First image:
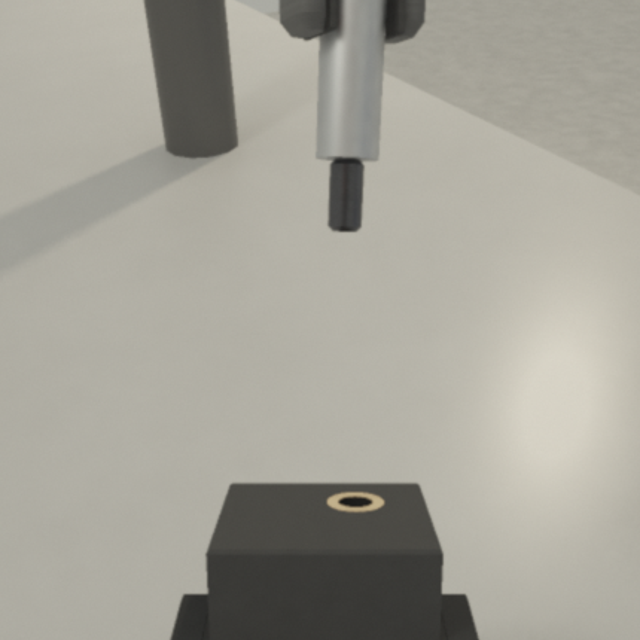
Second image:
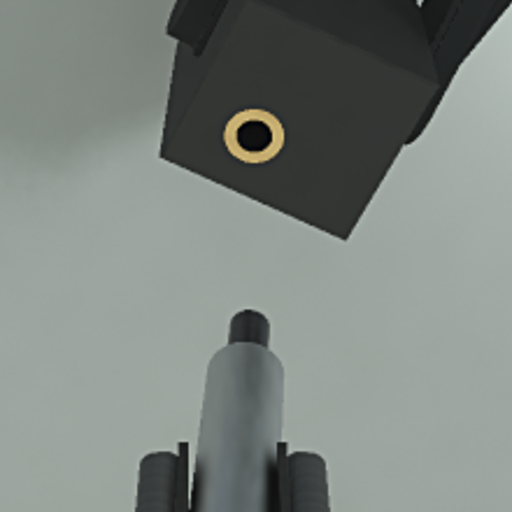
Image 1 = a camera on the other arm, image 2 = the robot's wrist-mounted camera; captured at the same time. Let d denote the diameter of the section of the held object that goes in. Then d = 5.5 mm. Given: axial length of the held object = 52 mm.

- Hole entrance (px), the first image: (355, 501)
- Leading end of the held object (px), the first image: (344, 231)
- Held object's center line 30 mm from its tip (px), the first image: (352, 25)
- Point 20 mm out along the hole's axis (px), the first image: (356, 387)
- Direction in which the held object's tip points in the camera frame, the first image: [-0.03, 0.96, 0.29]
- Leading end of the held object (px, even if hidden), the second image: (250, 323)
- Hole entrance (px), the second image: (254, 136)
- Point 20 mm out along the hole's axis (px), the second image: (252, 198)
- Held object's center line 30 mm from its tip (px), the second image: (236, 479)
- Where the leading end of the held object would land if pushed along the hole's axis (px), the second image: (253, 162)
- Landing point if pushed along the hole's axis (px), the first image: (342, 493)
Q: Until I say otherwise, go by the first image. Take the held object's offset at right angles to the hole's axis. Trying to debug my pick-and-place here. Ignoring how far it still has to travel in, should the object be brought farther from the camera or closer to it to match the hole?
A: Closer
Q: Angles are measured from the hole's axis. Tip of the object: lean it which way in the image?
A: Right
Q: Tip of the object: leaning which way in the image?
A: Left
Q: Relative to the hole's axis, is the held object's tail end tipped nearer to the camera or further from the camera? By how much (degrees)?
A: Further, 1 deg
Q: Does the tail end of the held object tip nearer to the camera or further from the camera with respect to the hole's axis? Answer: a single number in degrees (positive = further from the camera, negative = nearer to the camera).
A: 1
